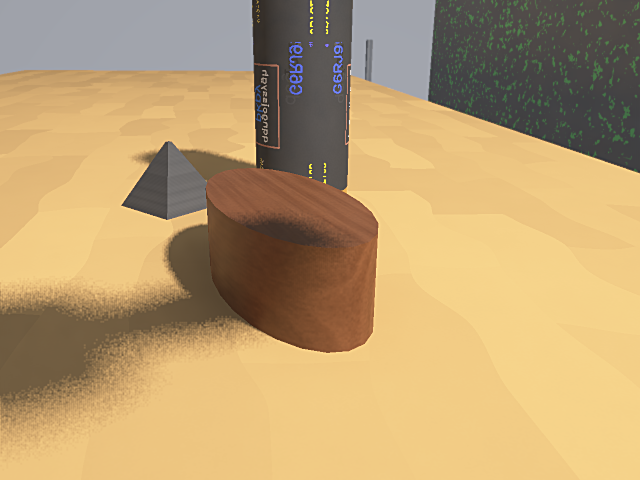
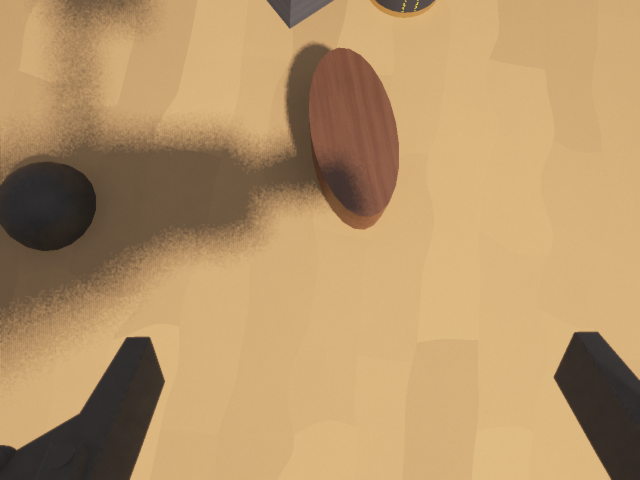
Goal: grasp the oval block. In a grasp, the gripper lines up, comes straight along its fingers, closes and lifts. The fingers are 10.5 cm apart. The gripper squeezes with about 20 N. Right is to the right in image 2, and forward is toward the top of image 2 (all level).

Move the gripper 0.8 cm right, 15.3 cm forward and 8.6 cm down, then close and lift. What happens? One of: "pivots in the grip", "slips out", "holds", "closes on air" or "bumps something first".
closes on air
